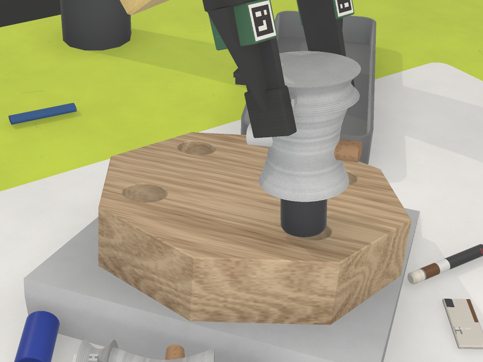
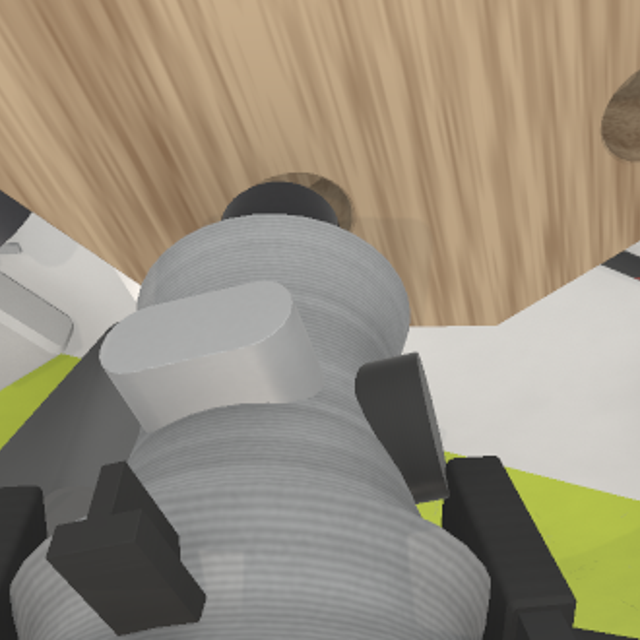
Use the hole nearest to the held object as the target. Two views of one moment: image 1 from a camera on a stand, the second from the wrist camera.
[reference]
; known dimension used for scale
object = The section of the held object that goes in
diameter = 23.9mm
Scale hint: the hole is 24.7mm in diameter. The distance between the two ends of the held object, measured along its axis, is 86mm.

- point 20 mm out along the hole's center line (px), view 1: [312, 194]
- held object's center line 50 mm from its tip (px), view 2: [267, 445]
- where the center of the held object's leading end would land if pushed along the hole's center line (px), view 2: [279, 221]
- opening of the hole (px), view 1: [307, 228]
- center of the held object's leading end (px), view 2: [280, 228]
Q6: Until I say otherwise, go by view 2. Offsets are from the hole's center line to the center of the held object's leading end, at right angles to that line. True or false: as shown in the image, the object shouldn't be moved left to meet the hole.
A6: True
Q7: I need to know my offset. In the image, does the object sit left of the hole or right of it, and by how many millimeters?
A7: Left of it, 2.9 mm
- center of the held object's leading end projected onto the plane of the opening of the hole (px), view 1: [302, 229]
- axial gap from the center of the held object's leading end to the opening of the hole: 2.4 mm
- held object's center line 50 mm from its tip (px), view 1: [304, 138]
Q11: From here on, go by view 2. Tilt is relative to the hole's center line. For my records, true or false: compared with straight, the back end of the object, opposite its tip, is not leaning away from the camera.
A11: True
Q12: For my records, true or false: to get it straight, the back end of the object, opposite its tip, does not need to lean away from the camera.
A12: False
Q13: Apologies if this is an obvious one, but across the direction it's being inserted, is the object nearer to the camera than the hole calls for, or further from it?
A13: nearer
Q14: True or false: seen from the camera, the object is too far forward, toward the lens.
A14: True
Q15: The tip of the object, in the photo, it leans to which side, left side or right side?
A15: right
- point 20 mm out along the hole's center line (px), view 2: [304, 293]
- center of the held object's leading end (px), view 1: [303, 225]
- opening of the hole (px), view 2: [293, 224]
